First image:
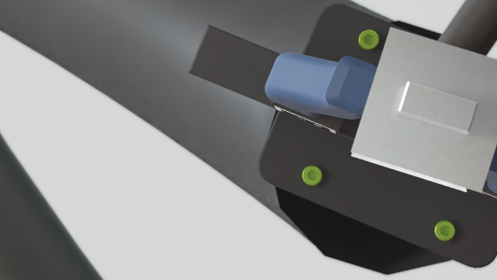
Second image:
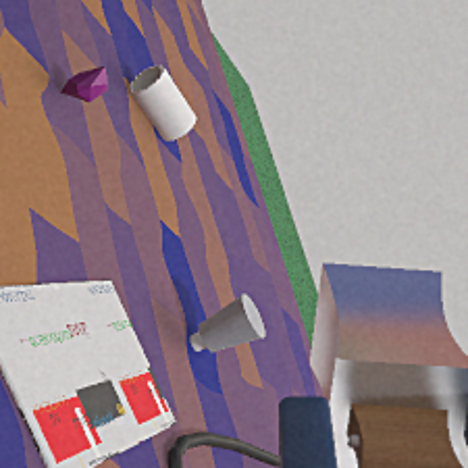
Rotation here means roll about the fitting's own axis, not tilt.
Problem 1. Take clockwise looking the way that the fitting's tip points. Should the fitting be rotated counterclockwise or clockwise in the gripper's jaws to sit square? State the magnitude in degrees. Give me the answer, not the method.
Counterclockwise, 5.0°

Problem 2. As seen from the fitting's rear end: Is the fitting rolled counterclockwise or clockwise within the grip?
Clockwise
